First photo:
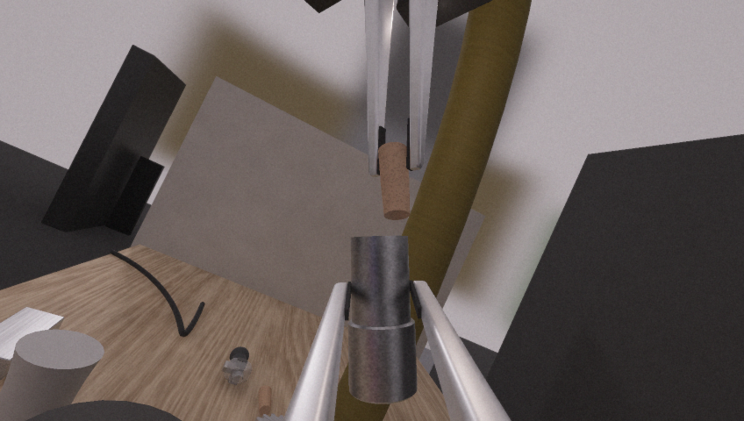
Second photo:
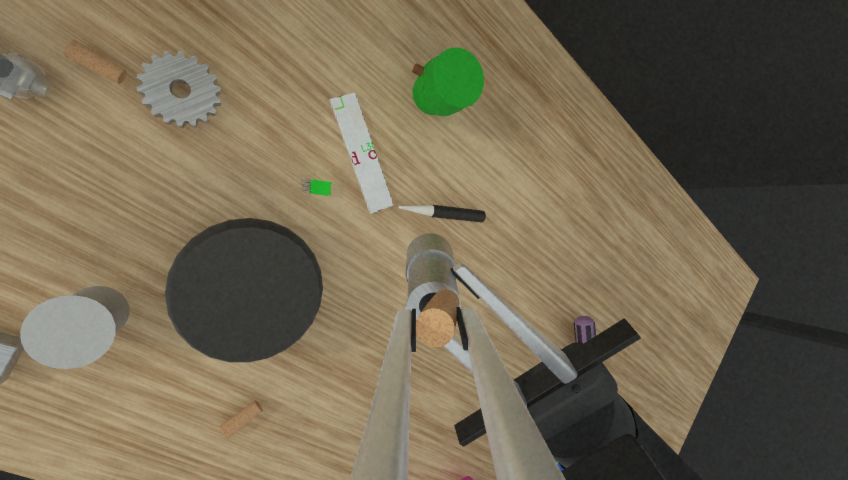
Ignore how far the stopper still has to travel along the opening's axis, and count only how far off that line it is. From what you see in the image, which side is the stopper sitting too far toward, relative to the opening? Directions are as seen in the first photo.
The right
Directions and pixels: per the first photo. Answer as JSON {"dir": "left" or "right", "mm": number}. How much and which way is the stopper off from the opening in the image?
{"dir": "right", "mm": 7.4}
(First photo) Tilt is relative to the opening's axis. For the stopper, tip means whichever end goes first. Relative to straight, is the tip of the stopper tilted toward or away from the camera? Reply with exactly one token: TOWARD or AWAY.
TOWARD
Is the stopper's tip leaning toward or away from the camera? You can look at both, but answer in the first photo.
It's leaning toward the camera.
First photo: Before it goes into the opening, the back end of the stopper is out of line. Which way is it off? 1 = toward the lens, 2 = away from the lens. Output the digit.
2
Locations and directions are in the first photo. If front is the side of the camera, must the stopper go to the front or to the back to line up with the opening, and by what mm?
To the front, 2.7 mm.
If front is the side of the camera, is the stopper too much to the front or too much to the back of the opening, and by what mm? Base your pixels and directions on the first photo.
Too much to the back, 2.7 mm.
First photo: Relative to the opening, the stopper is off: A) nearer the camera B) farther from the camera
B
